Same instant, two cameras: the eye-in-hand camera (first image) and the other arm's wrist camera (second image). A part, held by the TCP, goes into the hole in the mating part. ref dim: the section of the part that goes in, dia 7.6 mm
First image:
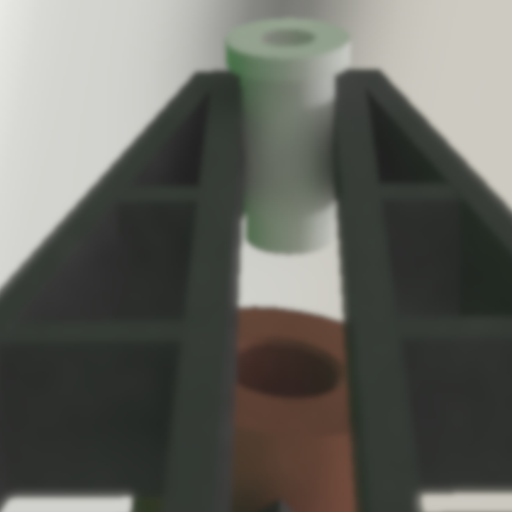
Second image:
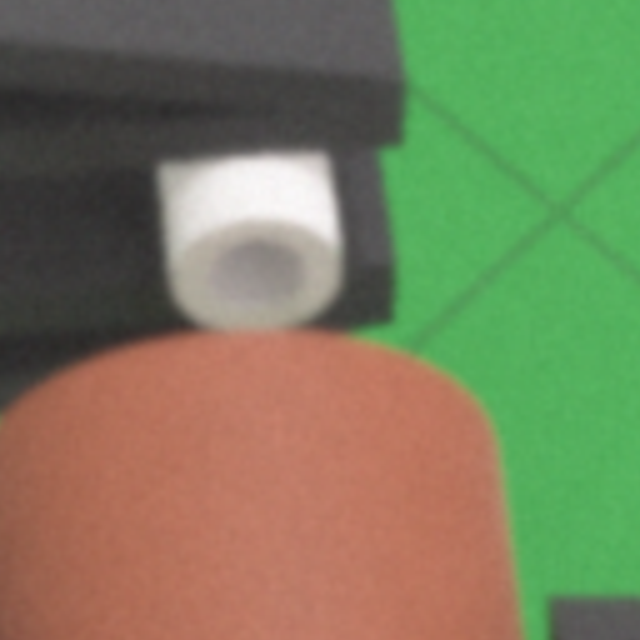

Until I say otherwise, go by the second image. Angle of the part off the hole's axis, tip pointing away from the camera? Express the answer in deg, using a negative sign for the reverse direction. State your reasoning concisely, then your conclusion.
Tip at (257, 275)
10 mm back along its center line: (237, 117)
If it were straight, that would be at (239, 98)
The difference has a component of 17.8 px away from the camera
At about 13.28 px/mm, that's 17.8 / 13.28 = 1.3 mm
Its back end leans asin(1.3 / 10) = 7° that way, so its tip points towards the camera
So: -7

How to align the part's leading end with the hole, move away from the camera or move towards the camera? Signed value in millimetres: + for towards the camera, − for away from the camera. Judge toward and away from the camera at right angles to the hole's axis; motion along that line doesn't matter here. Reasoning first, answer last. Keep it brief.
The second image: tip at (257, 275), hole at (232, 481)
The first image: tip at (289, 236), hole at (281, 366)
Let g be the gap along the axis, d the offset away from the second image's camera, and s the offset to the right in the second image
s ≈ 1.9 mm
In the second image it looks 9.1 mm out along the axis: 0.85 g - 0.53 d = 9.1
In the first image it looks -0.8 mm across the axis (right is positive): -1.0 d = -0.8
Solving: g = 11.2 mm, d = 0.8 mm
So: +0.8

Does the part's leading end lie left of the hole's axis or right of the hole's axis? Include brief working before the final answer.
Tip at (257, 275), hole at (232, 481)
Gap along the axis ≈ 11.2 mm
Pushed straight in, it lands at (278, 487)
Its miss has a component of 45.0 px right
Scale that way ≈ 23.18 px/mm
Offset = 45.0 / 23.18 = 1.9 mm
So: Right

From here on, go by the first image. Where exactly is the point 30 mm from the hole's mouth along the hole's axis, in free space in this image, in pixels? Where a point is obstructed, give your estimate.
(327, 34)

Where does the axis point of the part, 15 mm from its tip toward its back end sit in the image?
(287, 69)

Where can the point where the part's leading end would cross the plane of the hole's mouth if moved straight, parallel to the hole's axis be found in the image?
(273, 354)

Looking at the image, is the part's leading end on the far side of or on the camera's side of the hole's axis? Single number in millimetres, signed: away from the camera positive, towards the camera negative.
+1.9

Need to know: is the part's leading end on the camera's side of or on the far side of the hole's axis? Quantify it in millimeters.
Far side, 1.9 mm
